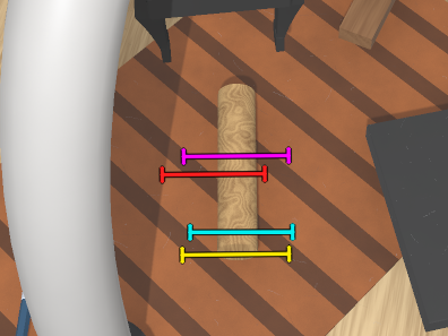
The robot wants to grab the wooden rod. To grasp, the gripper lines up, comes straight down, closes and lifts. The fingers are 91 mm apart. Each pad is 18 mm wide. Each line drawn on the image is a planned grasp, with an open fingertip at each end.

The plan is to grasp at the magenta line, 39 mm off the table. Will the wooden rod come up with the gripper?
No.
